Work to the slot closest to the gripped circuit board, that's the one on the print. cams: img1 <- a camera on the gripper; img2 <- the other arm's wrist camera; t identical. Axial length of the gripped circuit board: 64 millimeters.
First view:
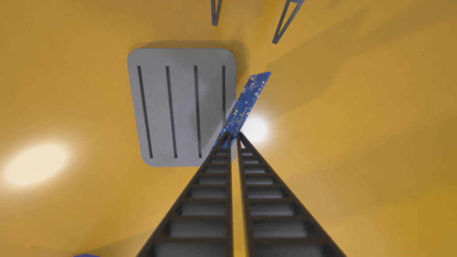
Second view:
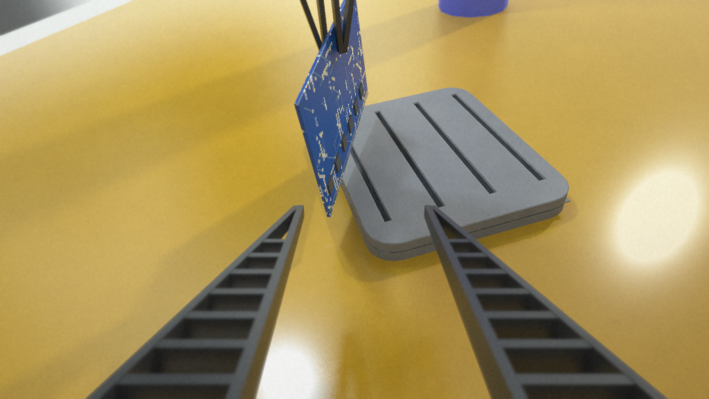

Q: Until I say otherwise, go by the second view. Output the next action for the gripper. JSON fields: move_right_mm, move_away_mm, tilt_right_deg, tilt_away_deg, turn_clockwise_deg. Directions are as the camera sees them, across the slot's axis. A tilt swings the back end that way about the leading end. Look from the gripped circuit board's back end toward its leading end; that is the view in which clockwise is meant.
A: {"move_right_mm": 3.3, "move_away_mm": -1.5, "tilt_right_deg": 3, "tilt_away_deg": 8, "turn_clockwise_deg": -28}

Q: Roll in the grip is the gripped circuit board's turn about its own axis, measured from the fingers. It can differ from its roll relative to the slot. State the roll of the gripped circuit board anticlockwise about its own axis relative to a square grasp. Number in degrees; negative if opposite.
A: -28
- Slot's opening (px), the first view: (224, 115)
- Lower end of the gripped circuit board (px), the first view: (227, 119)
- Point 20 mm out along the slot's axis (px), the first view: (224, 121)
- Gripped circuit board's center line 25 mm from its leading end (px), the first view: (229, 124)
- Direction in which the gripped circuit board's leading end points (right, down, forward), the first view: [-0.10, -0.21, 0.97]
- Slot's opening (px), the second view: (358, 162)
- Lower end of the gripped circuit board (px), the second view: (350, 147)
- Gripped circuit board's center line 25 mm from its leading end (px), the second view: (343, 108)
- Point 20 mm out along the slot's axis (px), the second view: (354, 130)
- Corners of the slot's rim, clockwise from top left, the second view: (335, 122), (339, 121), (389, 217), (383, 218)
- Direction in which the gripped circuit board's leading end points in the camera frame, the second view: [0.13, 0.65, 0.75]
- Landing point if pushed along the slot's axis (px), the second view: (352, 161)
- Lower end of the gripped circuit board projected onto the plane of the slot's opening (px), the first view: (227, 117)
